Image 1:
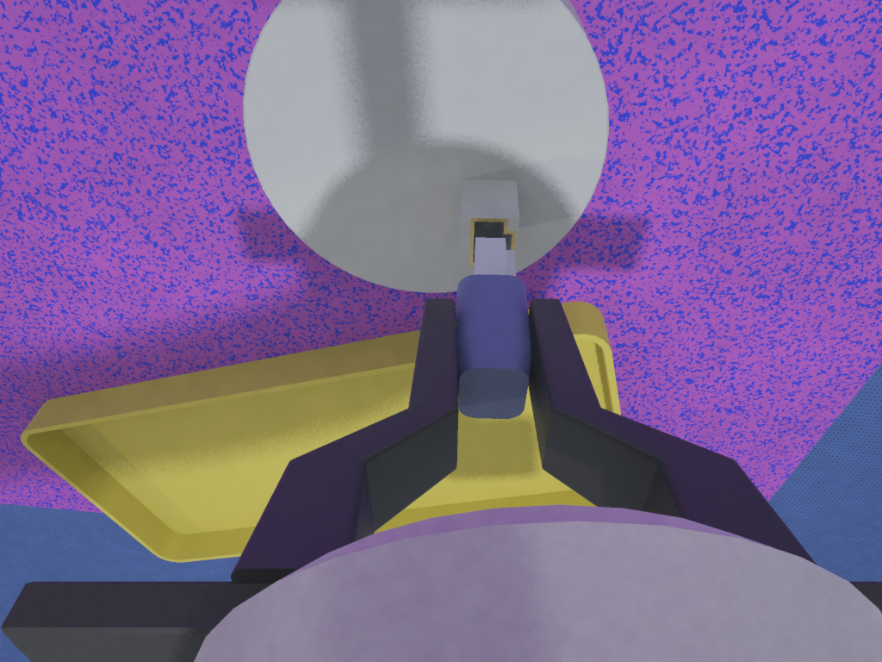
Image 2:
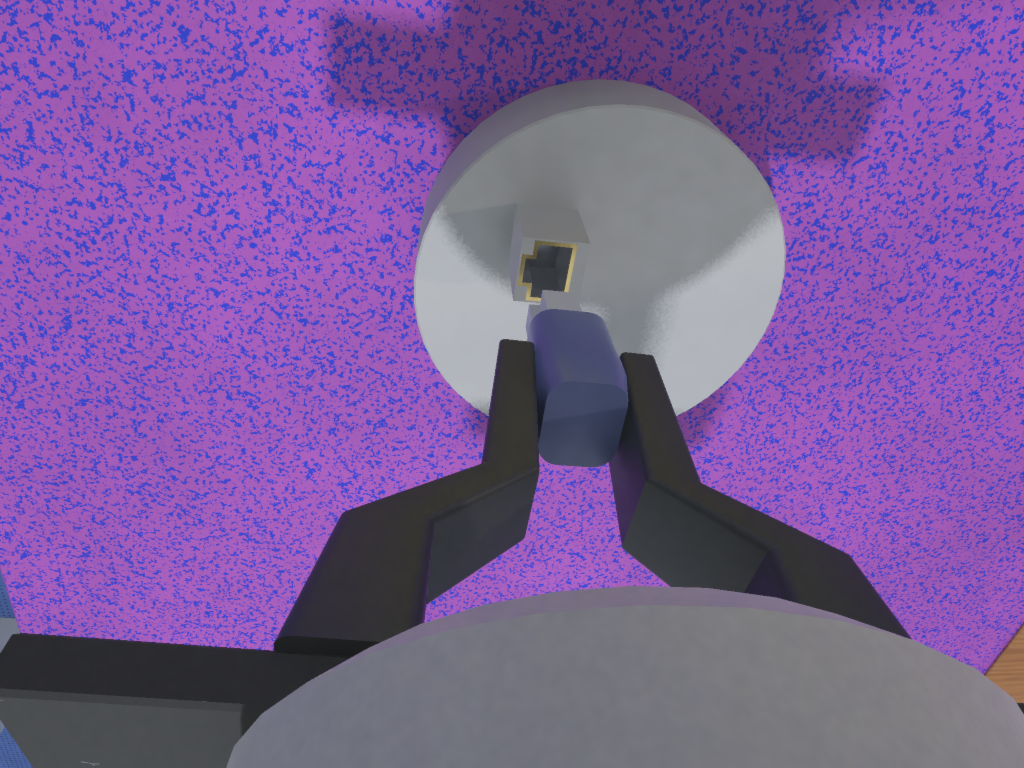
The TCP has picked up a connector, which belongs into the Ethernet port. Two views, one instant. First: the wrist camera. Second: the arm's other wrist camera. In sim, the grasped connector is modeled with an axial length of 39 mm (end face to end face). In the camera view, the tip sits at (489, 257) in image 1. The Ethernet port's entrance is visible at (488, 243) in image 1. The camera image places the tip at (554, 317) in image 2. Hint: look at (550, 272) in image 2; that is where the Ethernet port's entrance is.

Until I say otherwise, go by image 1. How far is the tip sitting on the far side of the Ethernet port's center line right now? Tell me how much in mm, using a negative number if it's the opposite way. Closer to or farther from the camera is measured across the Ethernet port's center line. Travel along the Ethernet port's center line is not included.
-4.0
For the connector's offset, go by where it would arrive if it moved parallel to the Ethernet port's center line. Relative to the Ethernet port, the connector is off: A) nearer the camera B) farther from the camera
A
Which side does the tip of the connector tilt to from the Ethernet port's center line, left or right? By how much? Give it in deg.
Left, 1°
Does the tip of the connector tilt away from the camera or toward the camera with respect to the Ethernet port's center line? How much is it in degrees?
Toward, 5°
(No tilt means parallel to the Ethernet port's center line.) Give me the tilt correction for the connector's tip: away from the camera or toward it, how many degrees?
Away from the camera, 5°
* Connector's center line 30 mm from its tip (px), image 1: (491, 358)
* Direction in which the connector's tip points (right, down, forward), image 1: [0.04, -0.73, 0.68]
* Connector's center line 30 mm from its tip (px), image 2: (574, 395)
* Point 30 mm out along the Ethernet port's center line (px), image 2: (569, 350)
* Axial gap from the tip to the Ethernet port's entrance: 11.9 mm
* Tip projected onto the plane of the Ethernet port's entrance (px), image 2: (548, 289)
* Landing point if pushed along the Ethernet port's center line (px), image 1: (488, 229)
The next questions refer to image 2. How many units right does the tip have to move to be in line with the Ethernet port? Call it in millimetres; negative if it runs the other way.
1.4
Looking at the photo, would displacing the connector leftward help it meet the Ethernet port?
No
